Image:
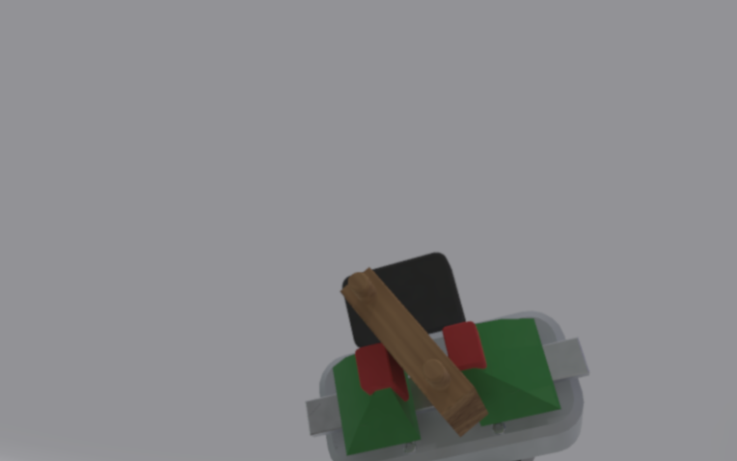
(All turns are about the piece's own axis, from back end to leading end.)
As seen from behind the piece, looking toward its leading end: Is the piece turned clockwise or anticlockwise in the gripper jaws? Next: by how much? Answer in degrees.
27° clockwise
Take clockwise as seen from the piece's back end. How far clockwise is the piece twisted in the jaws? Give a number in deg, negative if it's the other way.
27
